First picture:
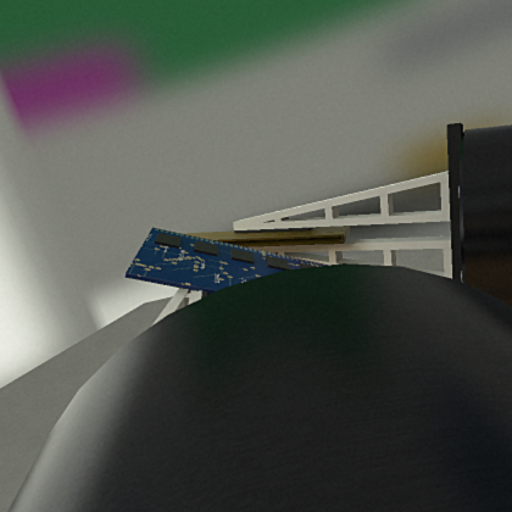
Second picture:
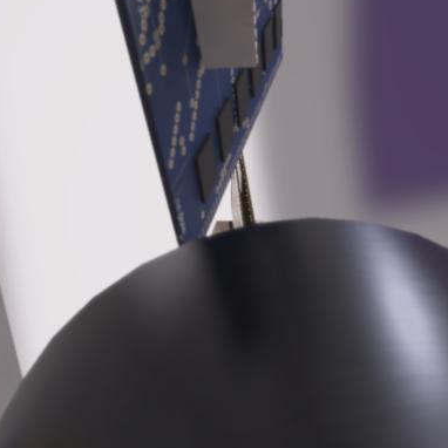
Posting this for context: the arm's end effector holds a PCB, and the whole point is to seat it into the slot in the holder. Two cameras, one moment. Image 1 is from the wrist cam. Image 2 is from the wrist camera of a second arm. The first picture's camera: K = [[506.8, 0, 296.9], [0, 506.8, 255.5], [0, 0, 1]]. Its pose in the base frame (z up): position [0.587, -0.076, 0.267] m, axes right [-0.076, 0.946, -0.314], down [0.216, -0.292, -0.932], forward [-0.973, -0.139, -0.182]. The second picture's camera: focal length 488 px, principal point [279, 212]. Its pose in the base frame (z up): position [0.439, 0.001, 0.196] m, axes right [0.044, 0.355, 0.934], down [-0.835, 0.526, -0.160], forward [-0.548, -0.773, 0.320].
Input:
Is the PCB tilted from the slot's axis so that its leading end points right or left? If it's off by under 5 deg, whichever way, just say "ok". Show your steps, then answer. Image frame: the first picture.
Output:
Leading end at [265, 253]
20 mm back along its center line: [269, 267]
If it were straight, that would be at [251, 263]
The difference has a component of 16.7 px right
At about 2.54 px/mm, that's 16.7 / 2.54 = 6.6 mm
Its tail end leans asin(6.6 / 20) = 19° that way, so its leading end points left
Answer: Left
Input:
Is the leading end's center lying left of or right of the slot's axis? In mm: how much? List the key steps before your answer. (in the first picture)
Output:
Leading end at [265, 253], slot at [241, 242]
Gap along the axis ≈ 22.5 mm
Pushed straight in, it lands at [278, 243]
Its miss has a component of 36.2 px right
Scale that way ≈ 2.08 px/mm
Offset = 36.2 / 2.08 = 17.4 mm
Answer: 17.4 mm right
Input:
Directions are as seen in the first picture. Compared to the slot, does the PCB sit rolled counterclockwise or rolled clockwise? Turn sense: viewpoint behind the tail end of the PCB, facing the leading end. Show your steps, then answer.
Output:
Across its leading end, its midline runs from [158, 230] to [363, 274]
Matched to the slot, that would run from [157, 265] to [368, 241]
So it's rolled about 19° clockwise
Answer: Clockwise
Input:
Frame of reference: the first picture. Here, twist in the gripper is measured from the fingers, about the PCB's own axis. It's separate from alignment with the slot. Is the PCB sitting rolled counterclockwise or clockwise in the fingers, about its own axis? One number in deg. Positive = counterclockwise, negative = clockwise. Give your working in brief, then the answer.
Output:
Across its leading end, its midline runs from [158, 230] to [363, 274]
Square in the fingers, that would run from [156, 256] to [368, 250]
So it's rolled about 14° clockwise
Answer: -14
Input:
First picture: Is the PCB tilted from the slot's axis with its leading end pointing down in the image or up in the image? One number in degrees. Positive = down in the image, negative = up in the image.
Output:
-5
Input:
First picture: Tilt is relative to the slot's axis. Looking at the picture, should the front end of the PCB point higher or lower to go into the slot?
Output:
lower
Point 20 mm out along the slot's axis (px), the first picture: [227, 250]
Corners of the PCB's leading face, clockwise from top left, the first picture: [158, 228], [364, 272], [363, 275], [157, 232]
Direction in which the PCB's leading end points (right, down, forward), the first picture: [-0.13, -0.29, 0.95]
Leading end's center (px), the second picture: [244, 140]
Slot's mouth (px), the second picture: [243, 189]
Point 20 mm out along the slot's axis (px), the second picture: [244, 131]
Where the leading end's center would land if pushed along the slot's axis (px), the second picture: [243, 212]
